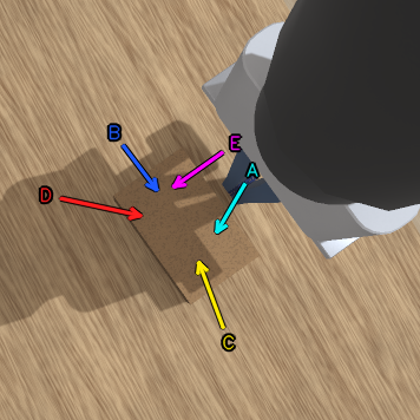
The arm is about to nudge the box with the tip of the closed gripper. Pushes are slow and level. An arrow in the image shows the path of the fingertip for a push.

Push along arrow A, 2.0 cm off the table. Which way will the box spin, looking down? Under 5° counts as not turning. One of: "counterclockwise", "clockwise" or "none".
clockwise

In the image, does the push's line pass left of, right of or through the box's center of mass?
Right of it

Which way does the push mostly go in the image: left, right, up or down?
down

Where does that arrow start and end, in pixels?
From (244, 184) to (217, 231)
